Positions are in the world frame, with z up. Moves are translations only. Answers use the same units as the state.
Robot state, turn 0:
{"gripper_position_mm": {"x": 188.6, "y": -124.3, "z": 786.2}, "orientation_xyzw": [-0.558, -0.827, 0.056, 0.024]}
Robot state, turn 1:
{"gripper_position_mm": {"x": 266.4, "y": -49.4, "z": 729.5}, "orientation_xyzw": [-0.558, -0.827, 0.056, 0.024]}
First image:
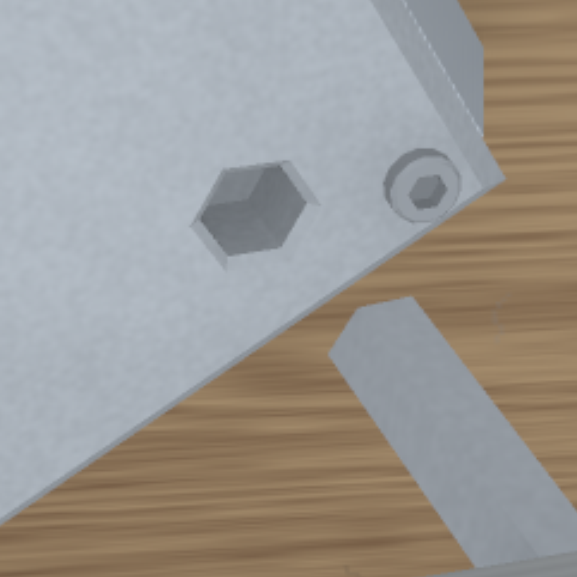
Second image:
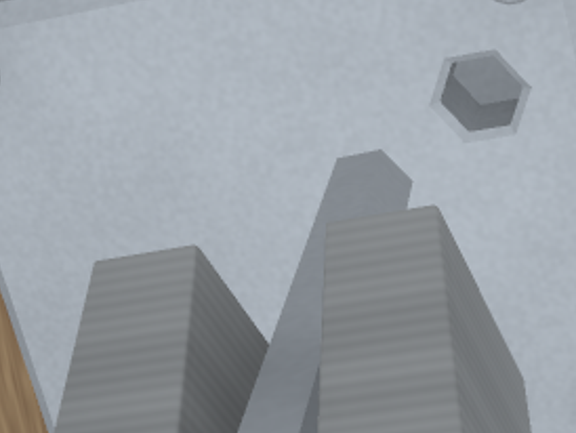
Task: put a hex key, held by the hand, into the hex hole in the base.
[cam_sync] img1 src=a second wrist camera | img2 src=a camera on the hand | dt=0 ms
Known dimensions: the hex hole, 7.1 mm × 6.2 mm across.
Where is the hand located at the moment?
{"x": 266.4, "y": -49.4, "z": 729.5}

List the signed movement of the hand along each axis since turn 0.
{"x": 77.8, "y": 74.9, "z": -56.7}

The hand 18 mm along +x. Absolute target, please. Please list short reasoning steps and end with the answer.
Now at {"x": 266.4, "y": -49.4, "z": 729.5}
Move by {"x": 18.0, "y": 0.0, "z": 0.0}
x: 266.4 + 18.0 = 284.4
y: -49.4 + 0.0 = -49.4
z: 729.5 + 0.0 = 729.5
So: {"x": 284.4, "y": -49.4, "z": 729.5}
